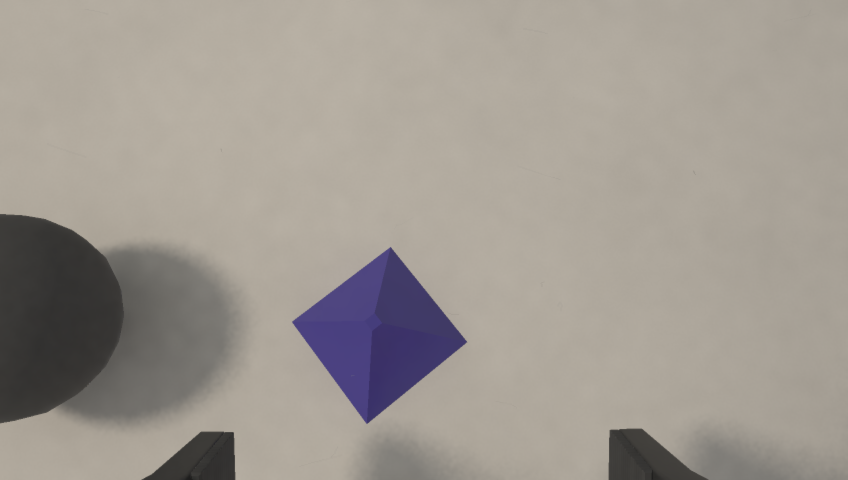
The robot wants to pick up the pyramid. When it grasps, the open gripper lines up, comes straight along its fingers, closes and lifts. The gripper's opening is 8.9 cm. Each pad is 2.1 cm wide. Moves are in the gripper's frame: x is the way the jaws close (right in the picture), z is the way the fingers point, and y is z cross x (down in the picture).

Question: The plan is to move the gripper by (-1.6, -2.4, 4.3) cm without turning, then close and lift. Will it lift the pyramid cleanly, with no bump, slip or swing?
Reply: No.
